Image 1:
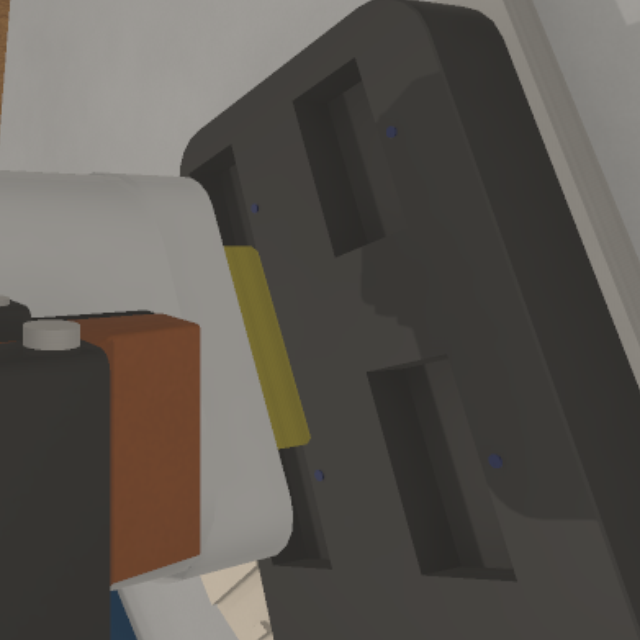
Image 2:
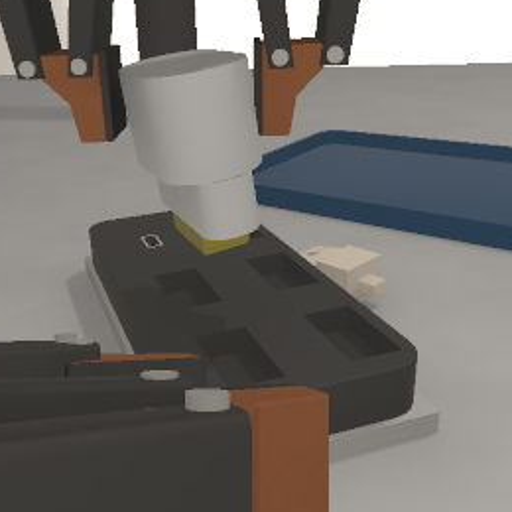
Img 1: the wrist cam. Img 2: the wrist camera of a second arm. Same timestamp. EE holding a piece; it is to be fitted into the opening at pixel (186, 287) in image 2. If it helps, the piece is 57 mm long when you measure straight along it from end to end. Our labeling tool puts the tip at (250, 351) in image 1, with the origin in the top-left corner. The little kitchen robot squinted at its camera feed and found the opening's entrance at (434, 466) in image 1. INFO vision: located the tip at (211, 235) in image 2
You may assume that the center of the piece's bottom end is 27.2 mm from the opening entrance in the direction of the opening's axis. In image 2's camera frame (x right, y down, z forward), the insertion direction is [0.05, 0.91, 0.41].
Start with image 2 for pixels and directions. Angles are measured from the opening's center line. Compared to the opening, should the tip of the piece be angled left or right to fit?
Left.
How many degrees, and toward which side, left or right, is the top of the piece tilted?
7 degrees, left
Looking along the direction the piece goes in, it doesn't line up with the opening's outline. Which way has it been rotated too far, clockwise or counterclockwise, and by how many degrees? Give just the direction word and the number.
counterclockwise 2
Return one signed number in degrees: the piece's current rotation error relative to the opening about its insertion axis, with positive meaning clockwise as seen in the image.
-2
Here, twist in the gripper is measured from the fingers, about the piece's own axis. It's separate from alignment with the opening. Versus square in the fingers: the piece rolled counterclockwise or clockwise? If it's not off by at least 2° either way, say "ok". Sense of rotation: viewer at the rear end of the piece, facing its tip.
counterclockwise
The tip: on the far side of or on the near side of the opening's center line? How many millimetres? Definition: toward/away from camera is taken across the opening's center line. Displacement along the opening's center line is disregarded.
18.7 mm to the near side
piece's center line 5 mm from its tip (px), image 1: (227, 353)
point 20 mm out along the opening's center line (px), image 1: (336, 481)
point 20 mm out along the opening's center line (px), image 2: (183, 237)
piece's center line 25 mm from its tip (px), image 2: (197, 163)
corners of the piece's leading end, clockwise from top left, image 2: (177, 229), (215, 218), (247, 242), (205, 255)
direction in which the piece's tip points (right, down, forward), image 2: [0.18, 0.89, 0.41]
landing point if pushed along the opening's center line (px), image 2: (214, 308)
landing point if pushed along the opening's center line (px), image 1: (379, 341)
